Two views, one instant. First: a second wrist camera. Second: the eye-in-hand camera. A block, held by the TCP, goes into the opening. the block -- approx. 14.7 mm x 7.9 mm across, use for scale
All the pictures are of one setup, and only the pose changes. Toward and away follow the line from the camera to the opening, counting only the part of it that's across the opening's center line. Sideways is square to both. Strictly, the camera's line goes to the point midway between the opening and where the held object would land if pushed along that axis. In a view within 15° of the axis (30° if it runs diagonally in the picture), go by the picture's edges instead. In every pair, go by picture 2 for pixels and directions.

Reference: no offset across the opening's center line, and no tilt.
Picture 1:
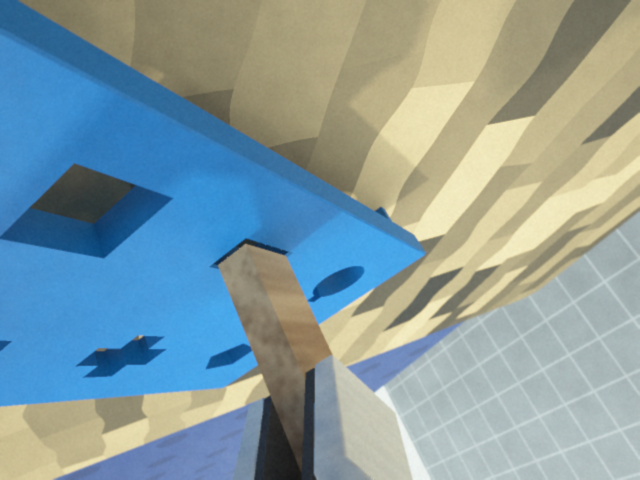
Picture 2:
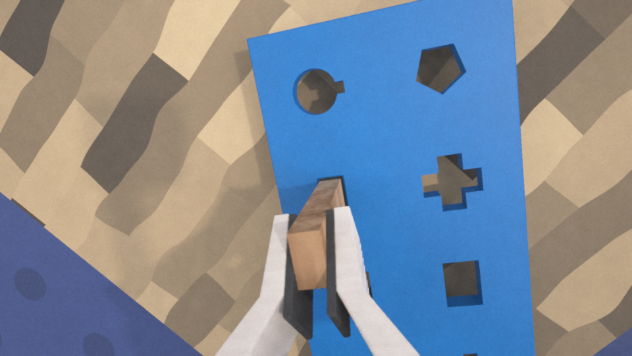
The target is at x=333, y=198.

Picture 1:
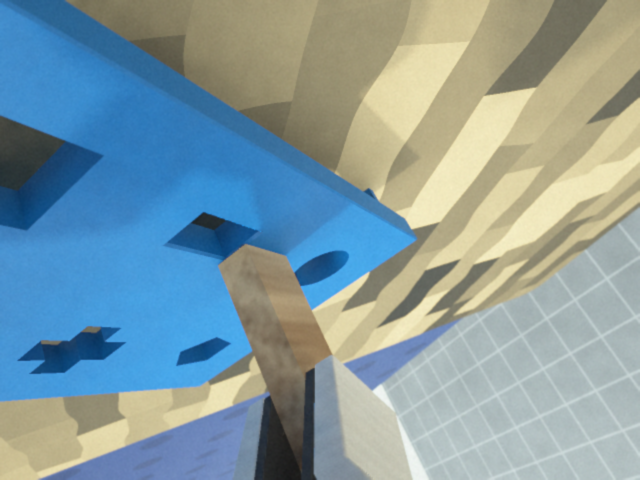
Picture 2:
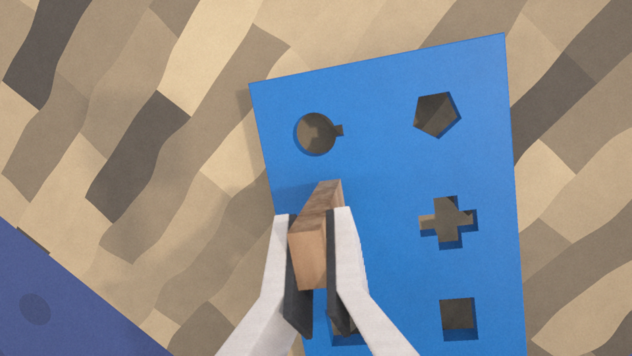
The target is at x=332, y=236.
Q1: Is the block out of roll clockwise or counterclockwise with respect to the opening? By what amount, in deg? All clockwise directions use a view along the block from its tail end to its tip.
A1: 0 degrees
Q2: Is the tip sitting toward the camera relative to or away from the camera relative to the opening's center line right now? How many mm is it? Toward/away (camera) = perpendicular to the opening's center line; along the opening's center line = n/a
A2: toward, 14.6 mm
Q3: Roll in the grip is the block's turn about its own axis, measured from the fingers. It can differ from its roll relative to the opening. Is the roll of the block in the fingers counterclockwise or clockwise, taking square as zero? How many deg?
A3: 0 degrees
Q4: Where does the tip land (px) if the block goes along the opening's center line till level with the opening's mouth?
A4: x=333, y=198
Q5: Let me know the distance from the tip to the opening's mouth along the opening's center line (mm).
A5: 0.1 mm

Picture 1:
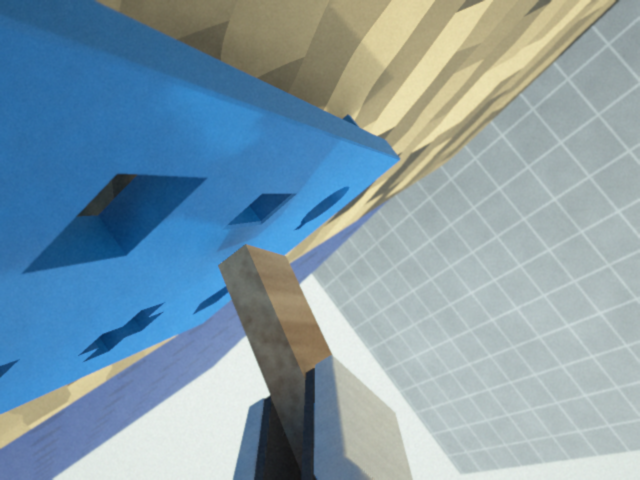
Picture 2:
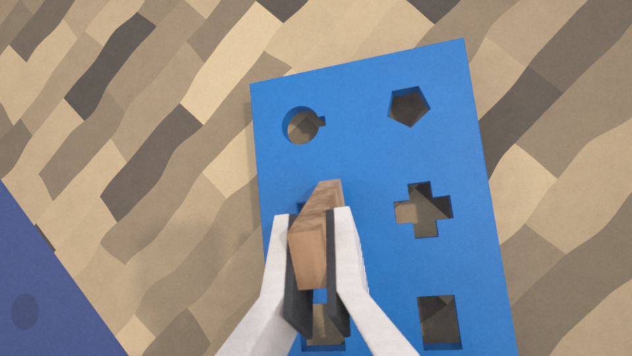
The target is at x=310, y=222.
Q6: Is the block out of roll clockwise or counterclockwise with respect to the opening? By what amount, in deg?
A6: 0 degrees
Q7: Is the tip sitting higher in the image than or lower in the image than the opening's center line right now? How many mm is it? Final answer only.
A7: higher, 9.0 mm
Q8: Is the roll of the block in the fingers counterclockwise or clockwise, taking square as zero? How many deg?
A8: 0 degrees
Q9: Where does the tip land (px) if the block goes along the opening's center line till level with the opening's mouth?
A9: x=335, y=199
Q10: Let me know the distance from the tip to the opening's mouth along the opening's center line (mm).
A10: 4.9 mm

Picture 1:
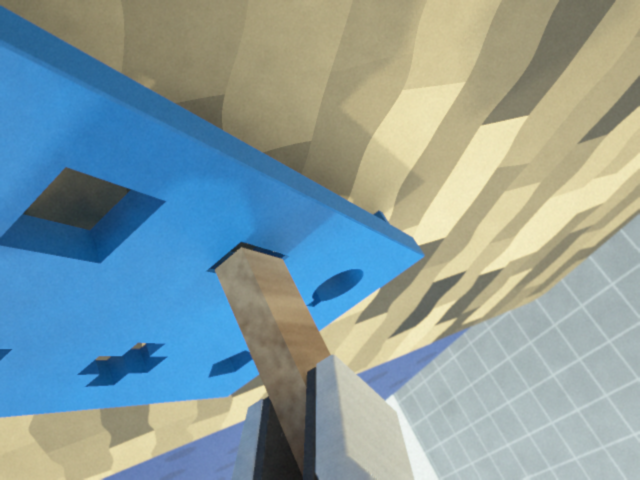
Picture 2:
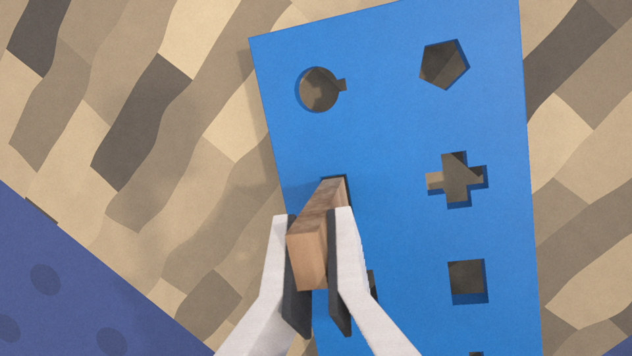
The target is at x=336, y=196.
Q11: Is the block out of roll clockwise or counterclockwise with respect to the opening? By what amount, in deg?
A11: 0 degrees
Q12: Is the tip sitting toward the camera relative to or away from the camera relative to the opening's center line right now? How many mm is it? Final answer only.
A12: 0.0 mm
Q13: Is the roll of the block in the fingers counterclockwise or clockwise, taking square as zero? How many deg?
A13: counterclockwise, 1 degree
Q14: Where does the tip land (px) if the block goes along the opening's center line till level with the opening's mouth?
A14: x=336, y=196
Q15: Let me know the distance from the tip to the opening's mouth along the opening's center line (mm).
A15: 0.2 mm

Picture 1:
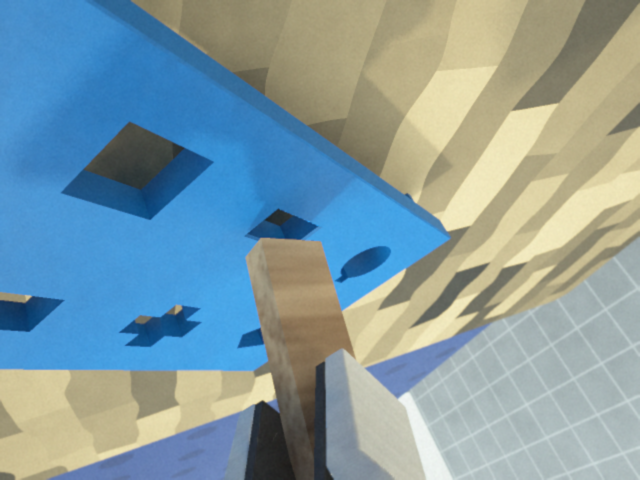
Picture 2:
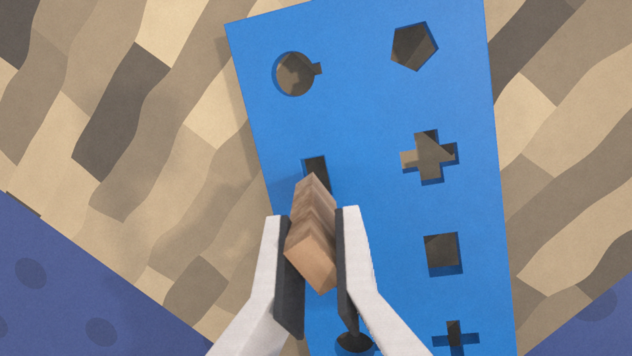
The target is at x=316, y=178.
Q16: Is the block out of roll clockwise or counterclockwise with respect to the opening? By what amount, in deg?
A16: counterclockwise, 24 degrees
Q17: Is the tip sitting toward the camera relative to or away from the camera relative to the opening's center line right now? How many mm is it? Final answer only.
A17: away, 3.3 mm
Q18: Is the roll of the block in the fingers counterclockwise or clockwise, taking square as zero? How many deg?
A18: counterclockwise, 26 degrees
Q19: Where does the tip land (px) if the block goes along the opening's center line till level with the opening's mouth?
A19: x=318, y=187
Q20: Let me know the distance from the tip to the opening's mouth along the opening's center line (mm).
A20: 5.9 mm
